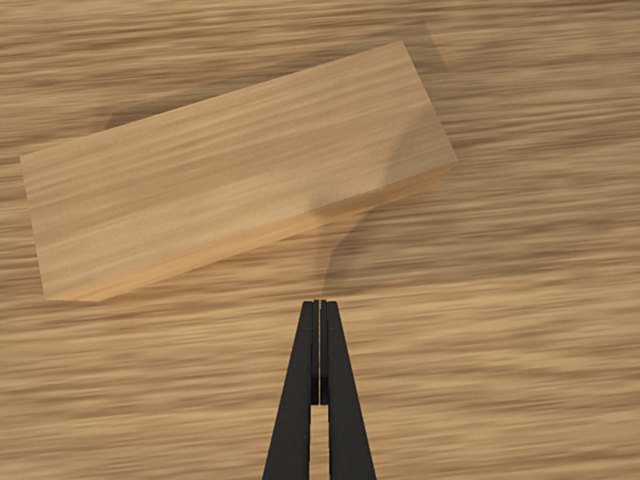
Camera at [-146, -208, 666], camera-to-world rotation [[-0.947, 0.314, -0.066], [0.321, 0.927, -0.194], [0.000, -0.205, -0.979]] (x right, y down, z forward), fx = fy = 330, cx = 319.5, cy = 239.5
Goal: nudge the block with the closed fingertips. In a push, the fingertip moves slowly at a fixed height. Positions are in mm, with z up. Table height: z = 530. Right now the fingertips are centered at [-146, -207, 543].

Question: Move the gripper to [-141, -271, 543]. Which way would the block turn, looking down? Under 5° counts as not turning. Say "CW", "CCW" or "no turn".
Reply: CCW

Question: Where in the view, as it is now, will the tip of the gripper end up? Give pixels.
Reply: [257, 161]

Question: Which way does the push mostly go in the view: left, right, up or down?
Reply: up

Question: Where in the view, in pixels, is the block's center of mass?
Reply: [246, 173]

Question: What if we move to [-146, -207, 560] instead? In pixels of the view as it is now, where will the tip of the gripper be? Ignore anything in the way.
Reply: [319, 312]

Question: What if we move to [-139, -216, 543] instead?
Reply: [294, 293]
